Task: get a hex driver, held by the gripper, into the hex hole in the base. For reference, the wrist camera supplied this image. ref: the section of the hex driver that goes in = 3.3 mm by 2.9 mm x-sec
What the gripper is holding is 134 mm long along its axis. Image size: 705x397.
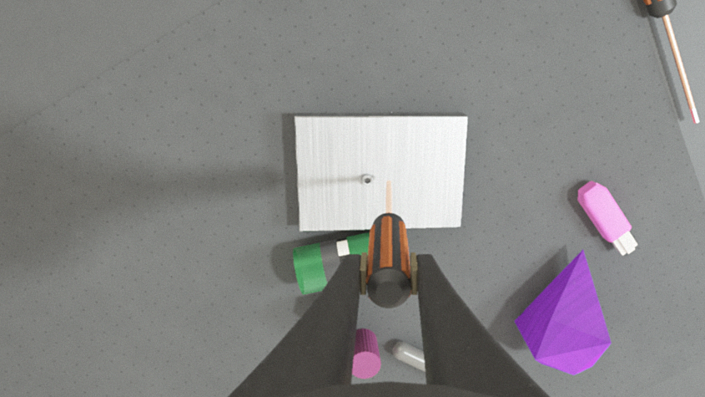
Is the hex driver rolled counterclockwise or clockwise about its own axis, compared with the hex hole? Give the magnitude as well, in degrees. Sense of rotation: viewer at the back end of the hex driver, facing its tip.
Can't tell exactly from this view: somewhere between 36 deg clockwise and 7 deg counterclockwise. A closer look or another angle would help.
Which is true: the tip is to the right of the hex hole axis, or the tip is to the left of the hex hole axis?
Right
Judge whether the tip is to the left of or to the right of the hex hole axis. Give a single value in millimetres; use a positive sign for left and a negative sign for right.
-11.1
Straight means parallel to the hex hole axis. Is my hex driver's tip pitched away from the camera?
Yes.
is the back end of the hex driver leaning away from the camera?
no
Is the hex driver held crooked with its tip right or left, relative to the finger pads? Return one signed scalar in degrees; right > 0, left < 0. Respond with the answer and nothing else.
0
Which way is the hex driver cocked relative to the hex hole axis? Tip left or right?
Right
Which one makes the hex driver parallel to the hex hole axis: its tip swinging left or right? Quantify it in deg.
Left, 6 deg
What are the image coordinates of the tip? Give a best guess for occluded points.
[388, 182]
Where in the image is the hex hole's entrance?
[367, 180]
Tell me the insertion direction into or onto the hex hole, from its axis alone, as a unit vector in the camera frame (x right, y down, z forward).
[-0.11, -0.34, 0.93]
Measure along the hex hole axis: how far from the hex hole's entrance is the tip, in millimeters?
9.3 mm
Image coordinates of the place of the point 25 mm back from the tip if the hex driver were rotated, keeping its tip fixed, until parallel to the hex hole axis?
[394, 195]
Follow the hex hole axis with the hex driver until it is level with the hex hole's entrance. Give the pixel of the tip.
[387, 178]
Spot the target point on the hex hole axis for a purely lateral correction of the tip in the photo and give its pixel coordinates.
[368, 185]
